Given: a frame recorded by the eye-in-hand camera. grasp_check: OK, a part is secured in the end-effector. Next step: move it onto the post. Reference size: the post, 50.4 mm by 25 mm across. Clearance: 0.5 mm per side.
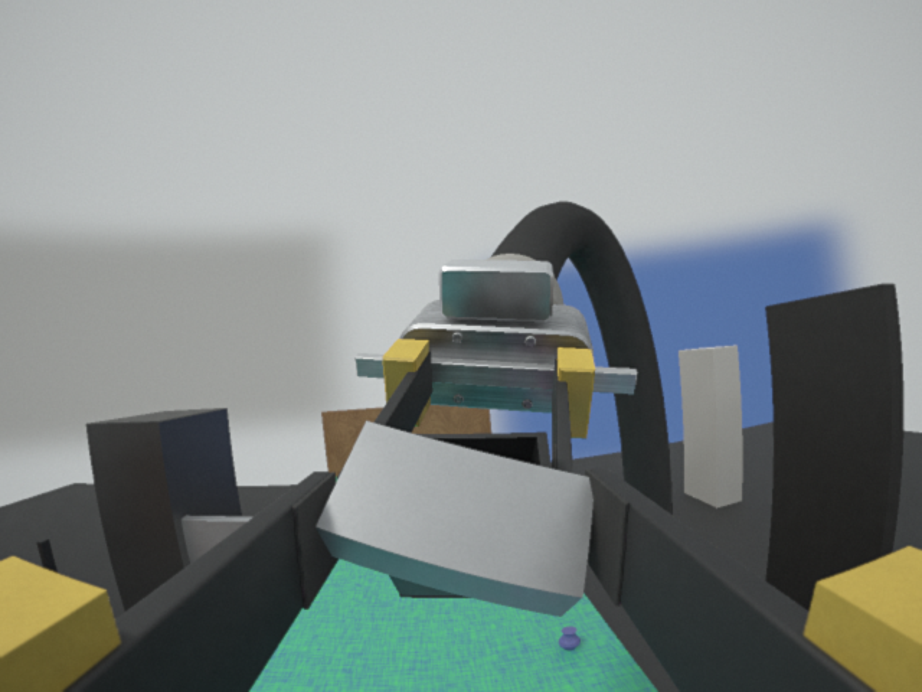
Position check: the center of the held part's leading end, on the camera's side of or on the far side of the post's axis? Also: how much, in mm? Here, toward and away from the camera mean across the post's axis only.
20 mm to the camera's side

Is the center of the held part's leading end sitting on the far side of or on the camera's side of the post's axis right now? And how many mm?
20 mm to the camera's side

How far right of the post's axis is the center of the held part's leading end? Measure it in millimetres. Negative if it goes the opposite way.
-1

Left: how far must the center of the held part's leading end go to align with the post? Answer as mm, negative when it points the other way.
-1

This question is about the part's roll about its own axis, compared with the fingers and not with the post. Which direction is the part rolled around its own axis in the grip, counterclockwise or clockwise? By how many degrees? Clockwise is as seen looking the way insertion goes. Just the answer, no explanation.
15 deg clockwise

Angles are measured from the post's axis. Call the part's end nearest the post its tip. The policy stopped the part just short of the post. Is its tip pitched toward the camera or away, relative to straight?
Its tip is pitched toward the camera.

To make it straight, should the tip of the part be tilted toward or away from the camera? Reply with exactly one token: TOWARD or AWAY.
AWAY

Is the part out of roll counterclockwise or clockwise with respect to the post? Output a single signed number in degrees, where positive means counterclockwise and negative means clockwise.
-15

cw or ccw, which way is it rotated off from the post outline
cw

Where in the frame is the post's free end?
[458, 473]

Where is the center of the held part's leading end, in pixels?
[457, 535]

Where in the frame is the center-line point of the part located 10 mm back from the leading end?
[462, 517]

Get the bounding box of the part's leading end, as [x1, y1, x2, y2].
[326, 457, 575, 617]

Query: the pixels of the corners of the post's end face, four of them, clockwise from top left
[369, 433], [546, 431], [557, 512], [360, 514]

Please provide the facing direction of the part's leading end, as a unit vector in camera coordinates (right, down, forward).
[-0.10, 0.73, 0.68]

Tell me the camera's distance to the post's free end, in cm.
12.6 cm

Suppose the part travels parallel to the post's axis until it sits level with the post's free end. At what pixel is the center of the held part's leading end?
[458, 543]
